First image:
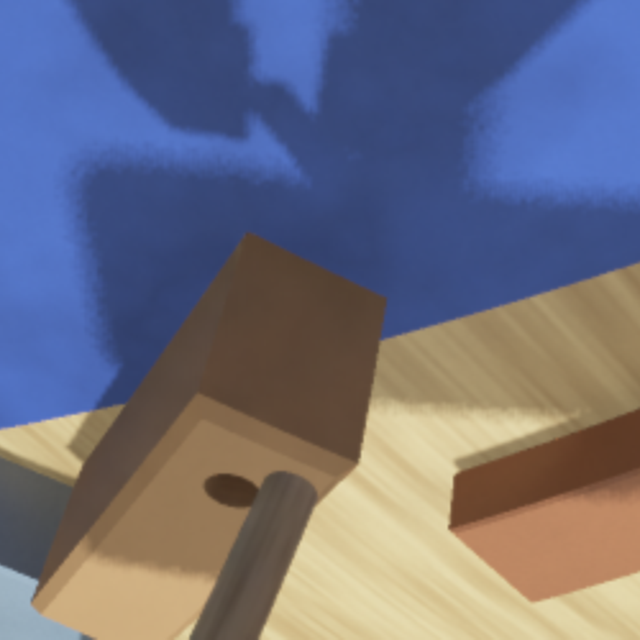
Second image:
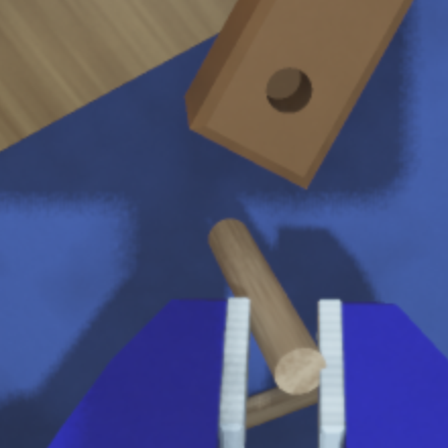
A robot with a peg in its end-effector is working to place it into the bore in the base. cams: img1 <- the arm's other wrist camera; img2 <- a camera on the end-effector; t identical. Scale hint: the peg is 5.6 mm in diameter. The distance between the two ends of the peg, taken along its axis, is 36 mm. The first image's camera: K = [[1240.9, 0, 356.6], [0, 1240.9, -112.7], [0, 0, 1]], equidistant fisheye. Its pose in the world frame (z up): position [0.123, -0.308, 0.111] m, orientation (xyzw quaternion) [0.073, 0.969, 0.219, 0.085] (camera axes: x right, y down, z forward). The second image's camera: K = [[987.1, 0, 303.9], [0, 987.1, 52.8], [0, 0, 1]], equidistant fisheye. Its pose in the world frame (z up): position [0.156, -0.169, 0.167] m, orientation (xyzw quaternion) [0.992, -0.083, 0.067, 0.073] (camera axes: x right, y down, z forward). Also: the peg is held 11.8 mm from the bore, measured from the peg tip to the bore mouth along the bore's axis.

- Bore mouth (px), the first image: (232, 491)
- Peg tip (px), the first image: (290, 490)
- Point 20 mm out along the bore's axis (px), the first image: (194, 636)
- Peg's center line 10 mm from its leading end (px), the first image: (256, 566)
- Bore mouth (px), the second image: (289, 90)
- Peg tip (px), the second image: (228, 237)
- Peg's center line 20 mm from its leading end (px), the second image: (264, 304)
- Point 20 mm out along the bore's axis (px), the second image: (310, 118)
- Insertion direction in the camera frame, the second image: [-0.15, -0.13, 0.98]
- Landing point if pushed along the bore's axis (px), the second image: (223, 212)
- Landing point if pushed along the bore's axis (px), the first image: (310, 401)
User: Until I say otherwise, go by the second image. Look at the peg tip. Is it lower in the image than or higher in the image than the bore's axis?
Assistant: Lower
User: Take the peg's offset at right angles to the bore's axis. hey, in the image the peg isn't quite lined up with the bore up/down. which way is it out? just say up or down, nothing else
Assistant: down
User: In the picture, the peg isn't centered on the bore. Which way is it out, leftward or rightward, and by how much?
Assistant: Leftward, 10 mm
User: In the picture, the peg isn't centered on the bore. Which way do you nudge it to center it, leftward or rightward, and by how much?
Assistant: Rightward, 10 mm
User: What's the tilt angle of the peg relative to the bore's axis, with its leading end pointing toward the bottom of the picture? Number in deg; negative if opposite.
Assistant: -5
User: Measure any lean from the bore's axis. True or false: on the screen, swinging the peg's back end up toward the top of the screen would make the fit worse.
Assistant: False
